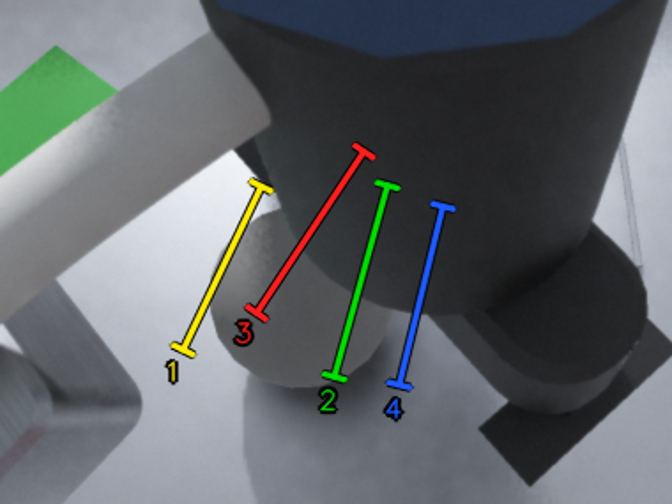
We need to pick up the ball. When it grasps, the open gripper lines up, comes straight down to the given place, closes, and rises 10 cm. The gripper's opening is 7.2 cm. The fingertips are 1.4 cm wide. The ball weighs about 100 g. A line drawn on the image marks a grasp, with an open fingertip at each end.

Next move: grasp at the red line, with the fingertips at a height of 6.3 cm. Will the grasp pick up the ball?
No
